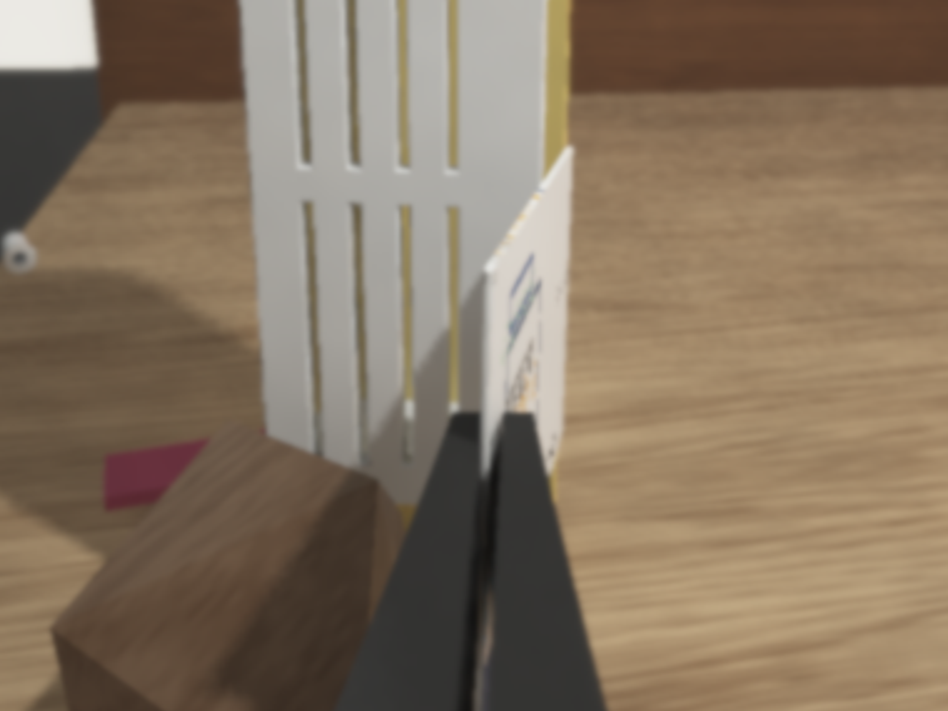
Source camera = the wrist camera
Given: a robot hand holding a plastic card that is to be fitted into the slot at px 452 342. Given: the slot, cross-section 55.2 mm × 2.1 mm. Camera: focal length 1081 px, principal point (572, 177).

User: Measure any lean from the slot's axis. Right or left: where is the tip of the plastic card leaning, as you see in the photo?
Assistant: right
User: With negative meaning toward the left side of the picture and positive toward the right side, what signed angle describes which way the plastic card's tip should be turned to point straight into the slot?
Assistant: -5°
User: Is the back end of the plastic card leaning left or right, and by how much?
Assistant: Left, 5°
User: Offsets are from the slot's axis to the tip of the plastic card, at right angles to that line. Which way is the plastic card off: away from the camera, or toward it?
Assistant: toward
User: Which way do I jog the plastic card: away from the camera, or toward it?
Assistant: away
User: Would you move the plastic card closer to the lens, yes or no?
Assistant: No
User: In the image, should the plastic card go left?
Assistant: Yes
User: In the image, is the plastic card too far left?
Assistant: No
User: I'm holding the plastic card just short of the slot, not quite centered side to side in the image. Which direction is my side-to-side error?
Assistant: Rightward.
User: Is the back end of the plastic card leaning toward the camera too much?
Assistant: Yes
